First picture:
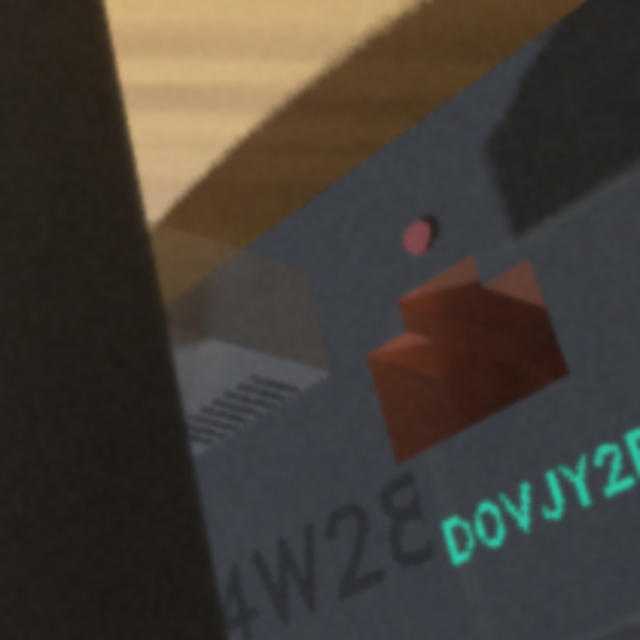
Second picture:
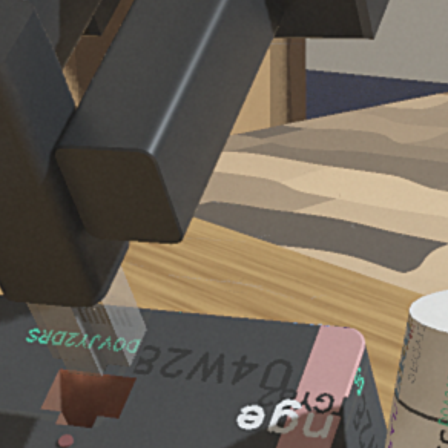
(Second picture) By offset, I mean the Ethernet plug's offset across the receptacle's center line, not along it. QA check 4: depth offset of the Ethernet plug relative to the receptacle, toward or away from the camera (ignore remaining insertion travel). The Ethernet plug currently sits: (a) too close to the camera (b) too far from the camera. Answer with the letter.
a

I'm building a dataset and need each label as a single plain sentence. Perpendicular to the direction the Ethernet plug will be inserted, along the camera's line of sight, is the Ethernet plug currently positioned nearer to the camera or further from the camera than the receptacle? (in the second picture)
It is positioned nearer to the camera.

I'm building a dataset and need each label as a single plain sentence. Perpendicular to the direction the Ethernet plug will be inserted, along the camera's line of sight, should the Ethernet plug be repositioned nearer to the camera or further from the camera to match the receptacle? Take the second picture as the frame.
It should be repositioned further from the camera.

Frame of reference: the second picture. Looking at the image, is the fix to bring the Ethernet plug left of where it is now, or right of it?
The fix is to bring it left.

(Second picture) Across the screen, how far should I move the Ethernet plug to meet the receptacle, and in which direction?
4.3 mm to the left
